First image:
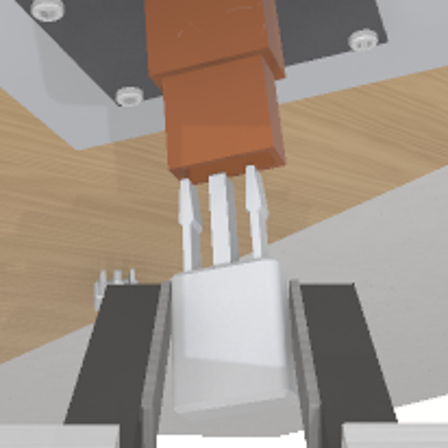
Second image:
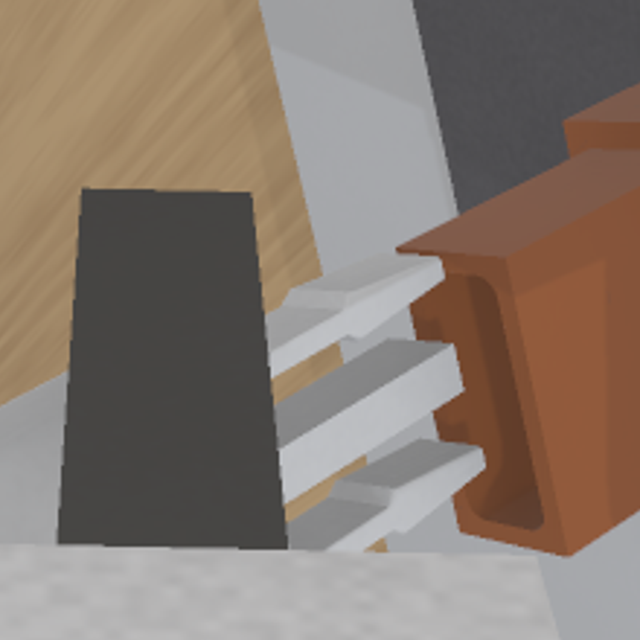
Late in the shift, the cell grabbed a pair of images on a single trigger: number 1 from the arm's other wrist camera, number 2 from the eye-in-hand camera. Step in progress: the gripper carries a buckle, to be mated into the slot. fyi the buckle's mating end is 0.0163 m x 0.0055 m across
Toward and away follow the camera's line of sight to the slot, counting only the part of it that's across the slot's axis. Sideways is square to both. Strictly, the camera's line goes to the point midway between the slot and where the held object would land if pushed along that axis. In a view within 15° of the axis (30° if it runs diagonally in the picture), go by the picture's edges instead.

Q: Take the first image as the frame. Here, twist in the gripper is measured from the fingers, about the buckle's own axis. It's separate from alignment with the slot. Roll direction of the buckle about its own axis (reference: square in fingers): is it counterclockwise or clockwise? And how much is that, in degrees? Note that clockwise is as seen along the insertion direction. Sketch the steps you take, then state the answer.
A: Across its tip, its midline runs from (184, 186) to (257, 170)
Square in the fingers, that would run from (182, 180) to (259, 176)
So it's rolled about 18° counterclockwise
Final answer: counterclockwise, 18°
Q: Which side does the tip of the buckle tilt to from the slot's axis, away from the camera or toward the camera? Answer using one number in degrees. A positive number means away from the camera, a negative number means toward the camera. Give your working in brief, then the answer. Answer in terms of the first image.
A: Tip at (220, 178)
30 mm back along its center line: (231, 334)
If it were straight, that would be at (236, 337)
The difference has a component of 2.9 px toward the camera
At about 1.36 px/mm, that's 2.9 / 1.36 = 2.1 mm
Its back end leans asin(2.1 / 30) = 4° that way, so its tip points away from the camera
Final answer: 4
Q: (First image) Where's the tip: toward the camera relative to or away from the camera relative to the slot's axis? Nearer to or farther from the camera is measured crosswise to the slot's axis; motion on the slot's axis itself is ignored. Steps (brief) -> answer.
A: The first image: tip at (220, 178), slot at (228, 167)
The second image: tip at (430, 361), slot at (481, 401)
Let g be the gap along the axis, d the offset away from the first image's camera, and s the offset to the right in the first image
s ≈ -1.6 mm
In the first image it looks 1.9 mm out along the axis: 0.92 g + 0.4 d = 1.9
In the second image it looks -3.9 mm across the axis (down is positive): -0.69 d + 0.73 s = -3.9
Solving: g = 0.3 mm, d = 4.0 mm
Final answer: away
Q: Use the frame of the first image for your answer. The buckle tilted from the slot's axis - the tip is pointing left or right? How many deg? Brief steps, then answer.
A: Tip at (220, 178)
30 mm back along its center line: (231, 334)
If it were straight, that would be at (236, 337)
The difference has a component of 4.4 px left
At about 5.78 px/mm, that's 4.4 / 5.78 = 0.8 mm
Its back end leans asin(0.8 / 30) = 2° that way, so its tip points right
Final answer: right, 2°
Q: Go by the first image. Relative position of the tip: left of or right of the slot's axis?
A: left
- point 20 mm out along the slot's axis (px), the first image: (238, 271)
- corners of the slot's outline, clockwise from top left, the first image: (178, 170), (268, 151), (277, 164), (190, 183)
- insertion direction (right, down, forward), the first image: [-0.10, -0.87, 0.49]
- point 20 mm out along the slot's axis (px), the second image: (253, 534)
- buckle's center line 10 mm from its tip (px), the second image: (329, 423)
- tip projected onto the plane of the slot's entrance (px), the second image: (434, 358)
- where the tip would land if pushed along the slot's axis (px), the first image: (220, 176)
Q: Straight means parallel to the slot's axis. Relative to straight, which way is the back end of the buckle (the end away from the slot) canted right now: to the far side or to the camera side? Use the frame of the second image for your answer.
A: Camera side
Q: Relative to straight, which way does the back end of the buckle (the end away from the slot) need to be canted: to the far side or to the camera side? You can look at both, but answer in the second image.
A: Far side
